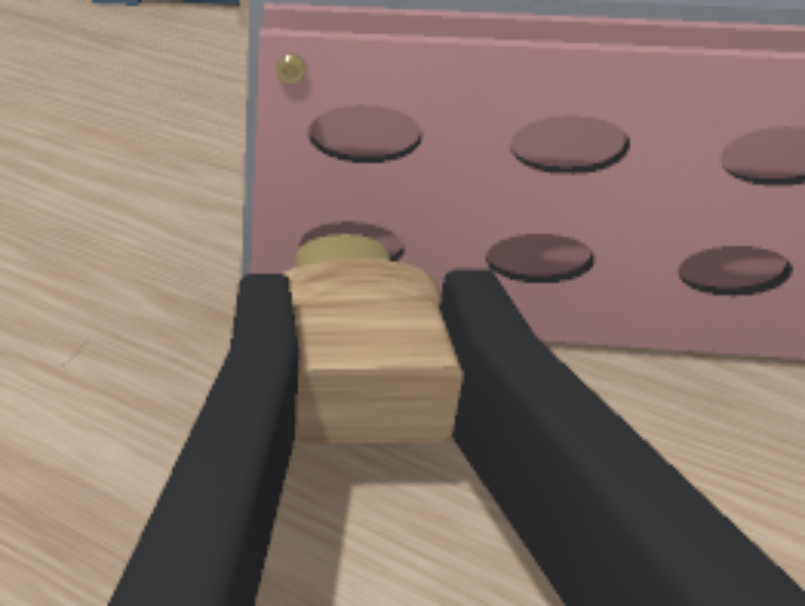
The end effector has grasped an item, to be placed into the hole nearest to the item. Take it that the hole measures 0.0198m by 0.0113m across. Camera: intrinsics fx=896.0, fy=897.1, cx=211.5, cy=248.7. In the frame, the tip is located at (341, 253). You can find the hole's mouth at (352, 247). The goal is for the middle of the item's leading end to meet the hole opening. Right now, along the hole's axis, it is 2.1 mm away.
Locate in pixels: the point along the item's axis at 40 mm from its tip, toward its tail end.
(376, 403)
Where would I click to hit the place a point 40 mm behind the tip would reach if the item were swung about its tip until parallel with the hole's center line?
(344, 404)
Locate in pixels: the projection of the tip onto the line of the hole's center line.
(352, 253)
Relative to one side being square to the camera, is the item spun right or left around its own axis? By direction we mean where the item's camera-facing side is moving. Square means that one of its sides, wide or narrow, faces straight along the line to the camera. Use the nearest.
Right
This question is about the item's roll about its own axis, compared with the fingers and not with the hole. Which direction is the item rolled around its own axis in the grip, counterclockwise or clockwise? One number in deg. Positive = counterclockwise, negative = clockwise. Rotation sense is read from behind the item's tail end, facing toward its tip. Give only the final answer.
0
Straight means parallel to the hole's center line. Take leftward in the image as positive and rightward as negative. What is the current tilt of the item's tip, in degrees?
7°
